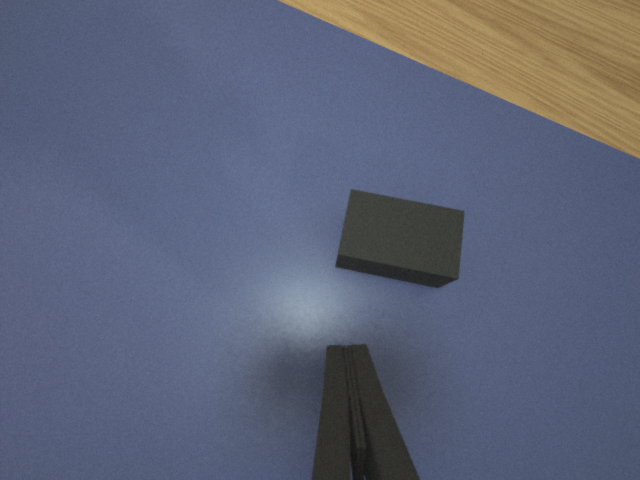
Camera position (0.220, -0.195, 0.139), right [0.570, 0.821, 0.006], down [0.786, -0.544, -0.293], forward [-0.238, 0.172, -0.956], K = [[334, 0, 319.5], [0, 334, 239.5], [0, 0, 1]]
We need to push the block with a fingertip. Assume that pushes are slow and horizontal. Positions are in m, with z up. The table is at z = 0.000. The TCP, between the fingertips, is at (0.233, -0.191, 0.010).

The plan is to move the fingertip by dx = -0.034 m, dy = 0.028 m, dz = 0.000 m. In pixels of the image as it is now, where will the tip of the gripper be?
(353, 248)

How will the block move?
It slides, and turns clockwise by about 30° (seen from above).

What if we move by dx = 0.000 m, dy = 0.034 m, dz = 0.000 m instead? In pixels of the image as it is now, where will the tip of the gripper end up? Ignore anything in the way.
(419, 312)
